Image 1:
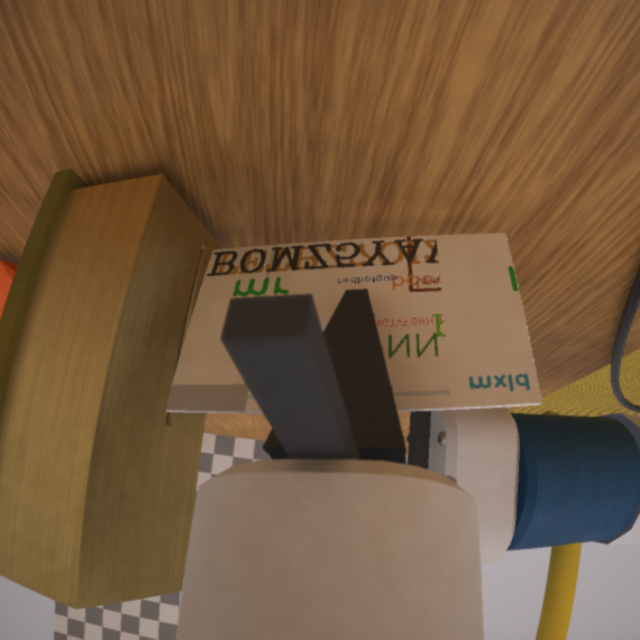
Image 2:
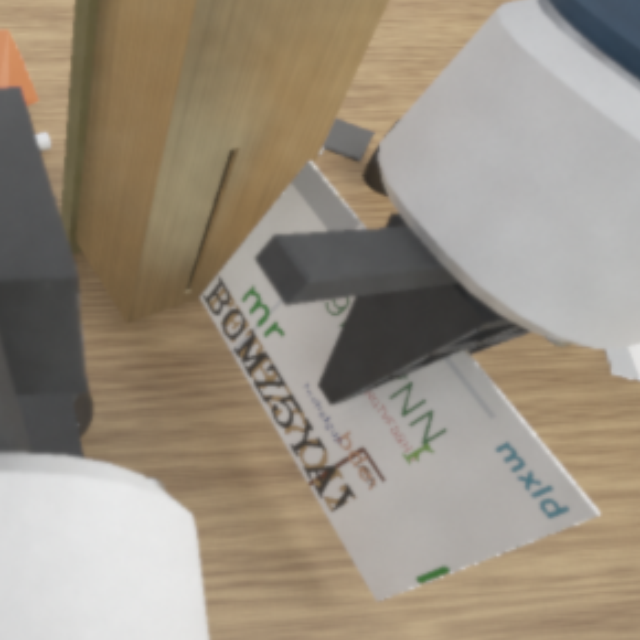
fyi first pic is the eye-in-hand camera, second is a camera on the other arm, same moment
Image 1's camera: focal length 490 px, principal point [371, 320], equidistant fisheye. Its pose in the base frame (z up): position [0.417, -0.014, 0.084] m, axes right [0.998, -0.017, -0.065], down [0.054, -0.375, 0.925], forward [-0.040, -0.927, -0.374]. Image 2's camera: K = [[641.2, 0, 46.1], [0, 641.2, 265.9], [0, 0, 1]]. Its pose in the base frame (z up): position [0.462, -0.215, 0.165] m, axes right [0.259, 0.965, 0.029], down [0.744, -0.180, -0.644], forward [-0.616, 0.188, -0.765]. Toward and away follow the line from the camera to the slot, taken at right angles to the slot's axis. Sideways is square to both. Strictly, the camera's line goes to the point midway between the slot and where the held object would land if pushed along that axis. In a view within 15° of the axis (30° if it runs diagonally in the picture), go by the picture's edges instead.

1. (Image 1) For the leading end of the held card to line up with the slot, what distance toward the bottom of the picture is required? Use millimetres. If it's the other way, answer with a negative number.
2.4

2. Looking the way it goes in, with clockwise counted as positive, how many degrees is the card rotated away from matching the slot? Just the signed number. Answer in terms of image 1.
+16

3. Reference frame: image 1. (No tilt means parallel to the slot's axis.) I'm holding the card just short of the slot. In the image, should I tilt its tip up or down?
Up

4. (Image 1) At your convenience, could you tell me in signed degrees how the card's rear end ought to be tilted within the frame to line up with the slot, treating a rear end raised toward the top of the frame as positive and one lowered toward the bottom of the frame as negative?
-2°

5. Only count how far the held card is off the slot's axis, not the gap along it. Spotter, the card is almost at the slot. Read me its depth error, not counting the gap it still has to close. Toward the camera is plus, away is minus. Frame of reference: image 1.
+8.0 mm

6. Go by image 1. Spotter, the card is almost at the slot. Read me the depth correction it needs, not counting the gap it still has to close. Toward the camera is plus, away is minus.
-8.0 mm

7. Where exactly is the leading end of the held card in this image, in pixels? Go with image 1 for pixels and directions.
[190, 321]

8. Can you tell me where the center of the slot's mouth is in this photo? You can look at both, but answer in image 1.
[185, 330]

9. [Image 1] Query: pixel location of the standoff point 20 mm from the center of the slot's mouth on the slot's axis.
[247, 330]

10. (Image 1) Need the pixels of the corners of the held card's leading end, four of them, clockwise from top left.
[211, 253], [212, 255], [167, 406], [166, 405]

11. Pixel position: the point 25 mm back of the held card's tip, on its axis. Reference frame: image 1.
[279, 317]

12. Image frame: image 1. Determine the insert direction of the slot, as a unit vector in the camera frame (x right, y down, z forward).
[-0.99, 0.00, 0.17]

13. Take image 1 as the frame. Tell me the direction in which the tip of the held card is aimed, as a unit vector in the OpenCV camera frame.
[-1.00, 0.04, 0.09]

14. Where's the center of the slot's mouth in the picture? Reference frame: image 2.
[208, 229]

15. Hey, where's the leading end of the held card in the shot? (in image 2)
[249, 236]

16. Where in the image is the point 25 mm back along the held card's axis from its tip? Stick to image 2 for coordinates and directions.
[300, 311]

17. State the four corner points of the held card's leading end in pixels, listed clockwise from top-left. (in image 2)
[304, 164], [307, 164], [204, 293], [201, 294]

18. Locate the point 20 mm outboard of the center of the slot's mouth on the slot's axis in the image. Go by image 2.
[251, 283]

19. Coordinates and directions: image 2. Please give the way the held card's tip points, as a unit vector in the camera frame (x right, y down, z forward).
[-0.33, -0.77, 0.54]

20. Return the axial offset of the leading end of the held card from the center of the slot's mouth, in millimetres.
6.6

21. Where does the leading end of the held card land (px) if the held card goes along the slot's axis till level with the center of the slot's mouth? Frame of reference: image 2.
[235, 219]

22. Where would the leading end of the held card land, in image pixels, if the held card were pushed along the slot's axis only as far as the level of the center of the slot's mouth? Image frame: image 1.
[170, 321]
